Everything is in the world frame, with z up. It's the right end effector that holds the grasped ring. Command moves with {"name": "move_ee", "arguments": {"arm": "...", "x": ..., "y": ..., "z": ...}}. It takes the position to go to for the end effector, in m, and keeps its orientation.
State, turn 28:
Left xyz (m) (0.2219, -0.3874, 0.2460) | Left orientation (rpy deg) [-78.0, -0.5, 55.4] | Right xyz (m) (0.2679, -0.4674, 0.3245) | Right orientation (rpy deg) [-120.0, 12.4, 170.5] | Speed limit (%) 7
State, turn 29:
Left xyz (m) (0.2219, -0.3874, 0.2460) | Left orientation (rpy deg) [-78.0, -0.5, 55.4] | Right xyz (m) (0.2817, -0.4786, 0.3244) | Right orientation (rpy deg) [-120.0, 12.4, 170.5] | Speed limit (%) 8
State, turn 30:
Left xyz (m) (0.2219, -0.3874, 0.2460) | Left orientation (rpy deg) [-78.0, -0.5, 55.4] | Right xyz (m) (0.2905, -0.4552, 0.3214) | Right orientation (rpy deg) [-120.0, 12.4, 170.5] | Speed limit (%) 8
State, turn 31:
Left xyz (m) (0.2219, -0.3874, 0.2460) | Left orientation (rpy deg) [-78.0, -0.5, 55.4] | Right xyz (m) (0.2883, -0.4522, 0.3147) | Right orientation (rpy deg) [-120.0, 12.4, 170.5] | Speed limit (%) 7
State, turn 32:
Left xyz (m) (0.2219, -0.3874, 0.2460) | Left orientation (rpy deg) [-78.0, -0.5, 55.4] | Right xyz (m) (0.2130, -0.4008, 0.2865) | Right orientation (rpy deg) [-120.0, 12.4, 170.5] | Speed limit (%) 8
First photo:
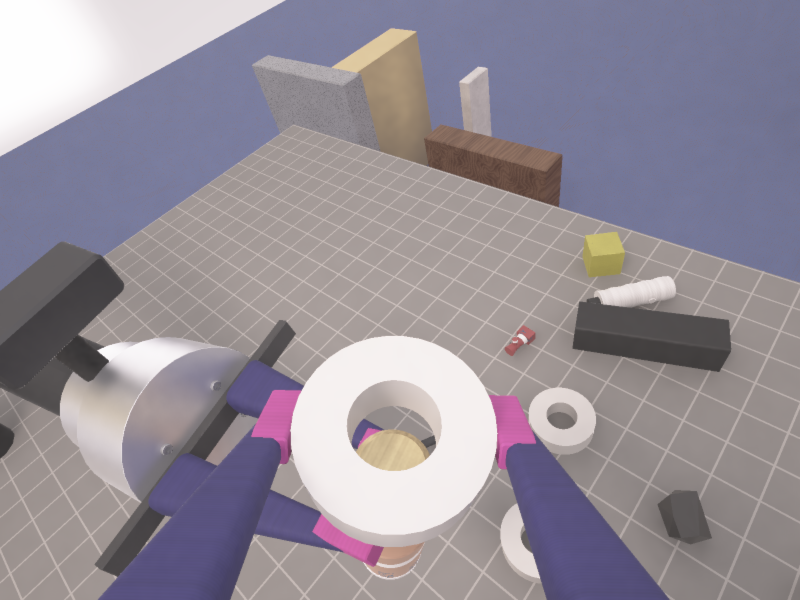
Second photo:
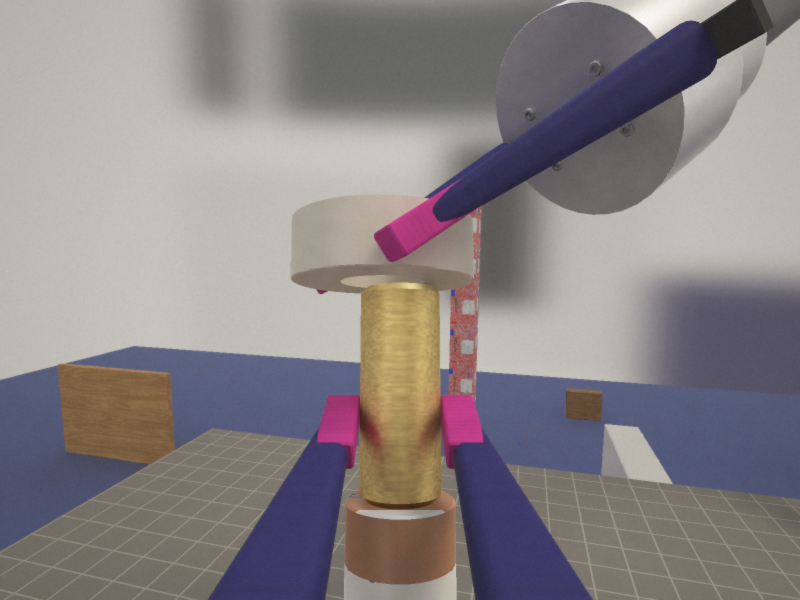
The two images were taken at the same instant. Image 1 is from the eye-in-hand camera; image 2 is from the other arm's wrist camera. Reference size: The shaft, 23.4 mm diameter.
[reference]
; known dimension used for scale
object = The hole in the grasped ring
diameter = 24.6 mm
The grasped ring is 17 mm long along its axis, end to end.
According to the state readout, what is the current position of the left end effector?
(0.2219, -0.3874, 0.2460)
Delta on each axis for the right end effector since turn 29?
(-0.0687, 0.0778, -0.0379)
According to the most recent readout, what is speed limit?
8%
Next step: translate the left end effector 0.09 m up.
{"name": "move_ee", "arguments": {"arm": "left", "x": 0.2219, "y": -0.3874, "z": 0.3360}}
